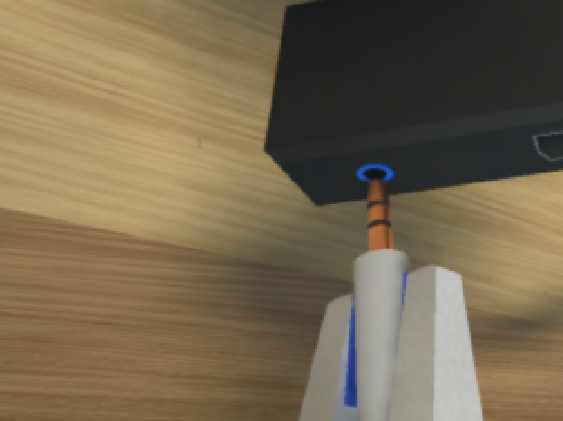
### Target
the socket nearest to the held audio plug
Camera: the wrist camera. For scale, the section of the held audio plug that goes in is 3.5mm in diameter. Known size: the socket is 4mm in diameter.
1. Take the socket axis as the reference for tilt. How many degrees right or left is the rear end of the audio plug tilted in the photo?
5° right.

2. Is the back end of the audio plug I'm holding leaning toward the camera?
Yes.

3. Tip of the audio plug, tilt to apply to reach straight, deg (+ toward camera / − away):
4°
